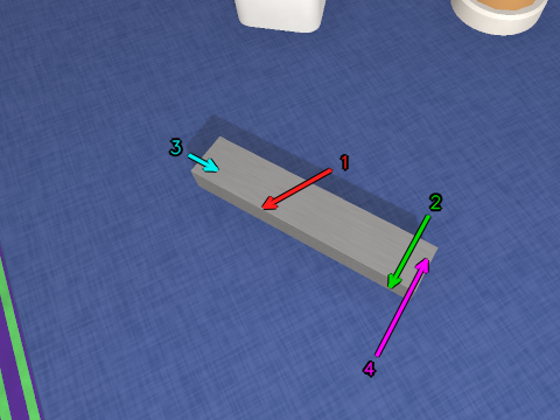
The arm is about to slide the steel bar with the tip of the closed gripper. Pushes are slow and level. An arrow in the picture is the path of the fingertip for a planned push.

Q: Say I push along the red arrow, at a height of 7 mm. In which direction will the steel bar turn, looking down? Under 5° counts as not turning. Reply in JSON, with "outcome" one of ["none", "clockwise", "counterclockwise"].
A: {"outcome": "counterclockwise"}
